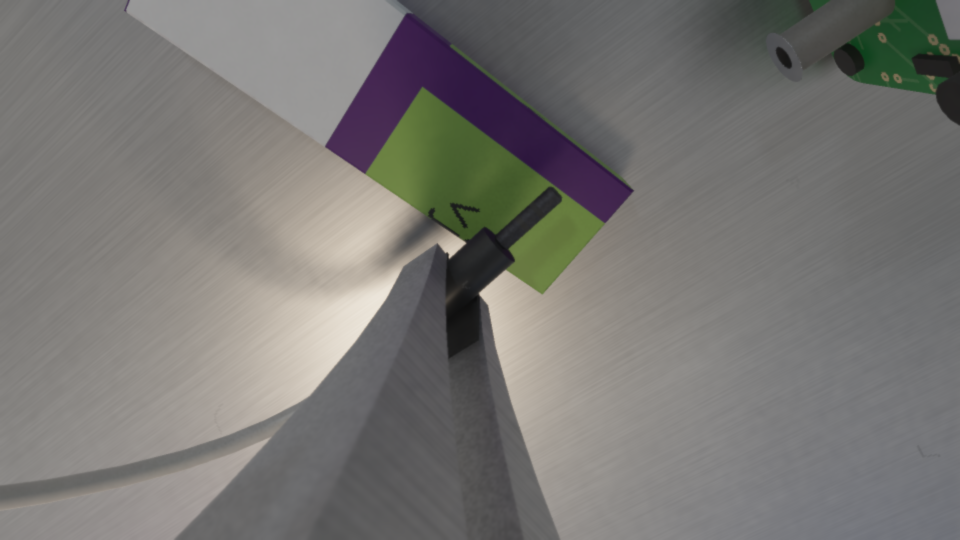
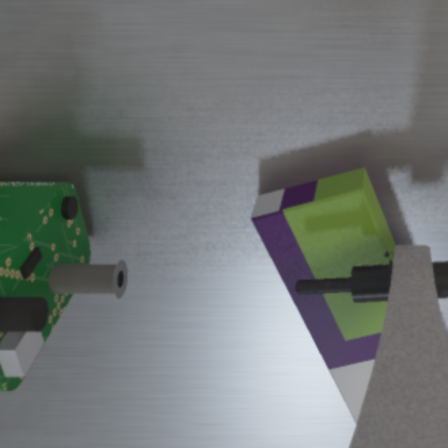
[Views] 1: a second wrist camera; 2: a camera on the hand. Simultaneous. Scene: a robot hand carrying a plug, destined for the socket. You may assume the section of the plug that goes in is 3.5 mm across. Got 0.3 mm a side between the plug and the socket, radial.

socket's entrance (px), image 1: (784, 57)
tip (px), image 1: (557, 191)
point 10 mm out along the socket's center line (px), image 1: (726, 96)
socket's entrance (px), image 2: (120, 279)
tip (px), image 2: (296, 287)
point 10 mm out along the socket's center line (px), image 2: (163, 279)
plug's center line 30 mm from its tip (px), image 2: (421, 280)
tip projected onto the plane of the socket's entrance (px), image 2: (122, 286)
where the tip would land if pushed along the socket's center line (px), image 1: (778, 44)
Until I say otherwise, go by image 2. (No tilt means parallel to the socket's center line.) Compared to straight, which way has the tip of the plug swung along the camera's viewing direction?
Away from the camera
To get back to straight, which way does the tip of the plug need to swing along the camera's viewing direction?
Toward the camera
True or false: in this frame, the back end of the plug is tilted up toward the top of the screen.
True
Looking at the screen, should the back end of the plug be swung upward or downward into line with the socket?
downward
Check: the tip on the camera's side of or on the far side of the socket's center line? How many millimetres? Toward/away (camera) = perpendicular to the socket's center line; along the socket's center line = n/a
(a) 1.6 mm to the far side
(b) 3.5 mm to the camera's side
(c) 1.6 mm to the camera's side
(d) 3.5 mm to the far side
a
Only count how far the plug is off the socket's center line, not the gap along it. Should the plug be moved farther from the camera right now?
No
